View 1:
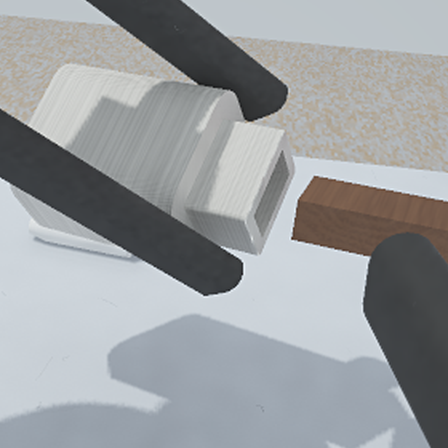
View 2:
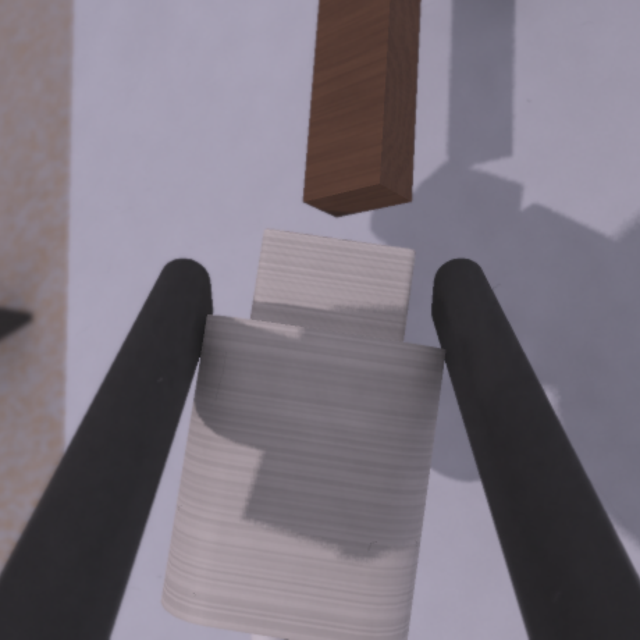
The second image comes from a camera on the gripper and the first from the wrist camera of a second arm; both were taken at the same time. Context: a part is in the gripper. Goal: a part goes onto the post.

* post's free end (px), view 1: (302, 206)
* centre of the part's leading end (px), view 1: (272, 194)
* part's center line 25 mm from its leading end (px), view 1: (184, 174)
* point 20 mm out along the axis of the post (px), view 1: (225, 190)
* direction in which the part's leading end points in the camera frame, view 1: [0.86, 0.26, -0.44]
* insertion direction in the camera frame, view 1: [0.92, 0.24, -0.32]
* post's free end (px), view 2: (356, 202)
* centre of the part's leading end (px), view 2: (339, 247)
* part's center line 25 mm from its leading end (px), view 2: (320, 377)
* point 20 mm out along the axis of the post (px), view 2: (349, 304)
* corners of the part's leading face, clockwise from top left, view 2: (263, 227), (417, 249), (405, 265), (273, 246)
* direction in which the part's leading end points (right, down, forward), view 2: [0.15, -0.99, 0.08]
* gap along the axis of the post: 8.7 mm
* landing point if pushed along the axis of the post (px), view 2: (342, 204)
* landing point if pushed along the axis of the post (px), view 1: (305, 201)
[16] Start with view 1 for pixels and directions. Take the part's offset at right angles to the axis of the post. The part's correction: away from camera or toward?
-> Toward the camera.
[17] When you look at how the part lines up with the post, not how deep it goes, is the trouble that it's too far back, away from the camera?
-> Yes
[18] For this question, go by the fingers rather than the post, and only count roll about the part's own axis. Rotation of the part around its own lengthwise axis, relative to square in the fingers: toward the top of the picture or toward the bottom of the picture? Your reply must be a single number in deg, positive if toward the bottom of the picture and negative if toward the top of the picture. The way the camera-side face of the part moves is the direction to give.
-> -1
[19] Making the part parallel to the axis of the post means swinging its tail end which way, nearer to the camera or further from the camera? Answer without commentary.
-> nearer
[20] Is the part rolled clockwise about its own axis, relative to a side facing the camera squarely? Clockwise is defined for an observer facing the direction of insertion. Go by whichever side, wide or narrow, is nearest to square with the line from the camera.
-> no
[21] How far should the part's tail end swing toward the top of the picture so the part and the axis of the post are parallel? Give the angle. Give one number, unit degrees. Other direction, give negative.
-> -1
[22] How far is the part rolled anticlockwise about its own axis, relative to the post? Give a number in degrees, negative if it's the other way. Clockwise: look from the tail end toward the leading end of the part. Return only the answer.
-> -40
